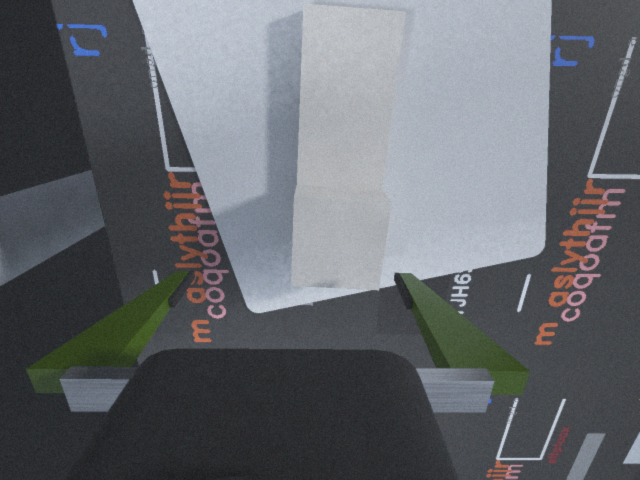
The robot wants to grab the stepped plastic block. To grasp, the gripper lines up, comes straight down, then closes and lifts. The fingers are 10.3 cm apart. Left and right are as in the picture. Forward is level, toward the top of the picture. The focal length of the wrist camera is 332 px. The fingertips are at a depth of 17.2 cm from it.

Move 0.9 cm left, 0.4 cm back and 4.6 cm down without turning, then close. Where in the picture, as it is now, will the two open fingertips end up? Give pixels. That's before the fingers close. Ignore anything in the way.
(206, 246) and (364, 247)

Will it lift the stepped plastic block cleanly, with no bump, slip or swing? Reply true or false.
false
